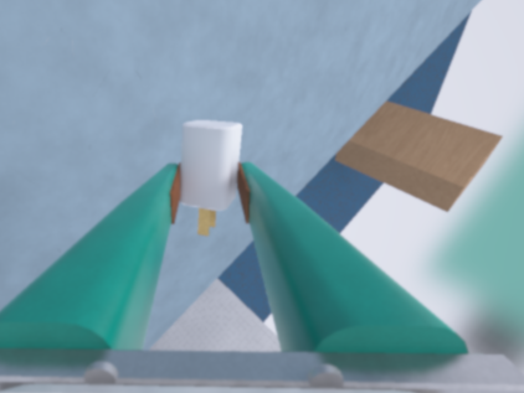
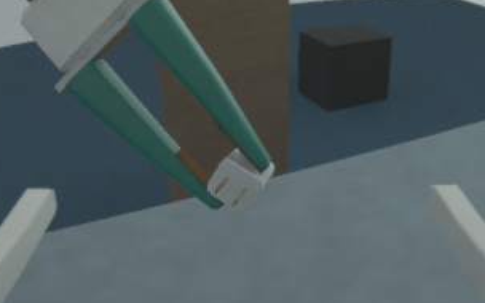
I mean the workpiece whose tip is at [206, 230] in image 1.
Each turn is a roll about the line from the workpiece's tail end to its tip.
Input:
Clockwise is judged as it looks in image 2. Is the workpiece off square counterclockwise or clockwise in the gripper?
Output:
Counterclockwise

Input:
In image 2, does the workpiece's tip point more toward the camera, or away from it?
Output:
Toward

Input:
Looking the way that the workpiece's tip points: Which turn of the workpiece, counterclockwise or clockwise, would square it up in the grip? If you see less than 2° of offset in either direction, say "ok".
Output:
Counterclockwise

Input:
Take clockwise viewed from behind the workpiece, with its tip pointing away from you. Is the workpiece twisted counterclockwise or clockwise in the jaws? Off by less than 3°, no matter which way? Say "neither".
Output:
Clockwise

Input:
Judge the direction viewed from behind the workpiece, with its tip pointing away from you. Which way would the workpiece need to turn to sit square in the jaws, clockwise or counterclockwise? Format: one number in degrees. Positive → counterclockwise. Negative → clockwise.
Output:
17
